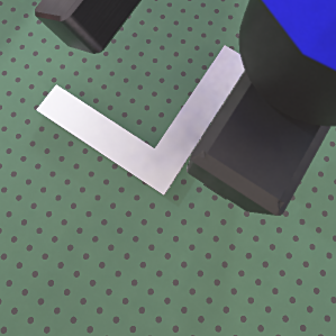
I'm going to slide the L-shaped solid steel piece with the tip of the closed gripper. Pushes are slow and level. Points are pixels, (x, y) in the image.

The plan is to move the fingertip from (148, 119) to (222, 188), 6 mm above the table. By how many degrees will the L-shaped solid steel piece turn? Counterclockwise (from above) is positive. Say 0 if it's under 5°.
0
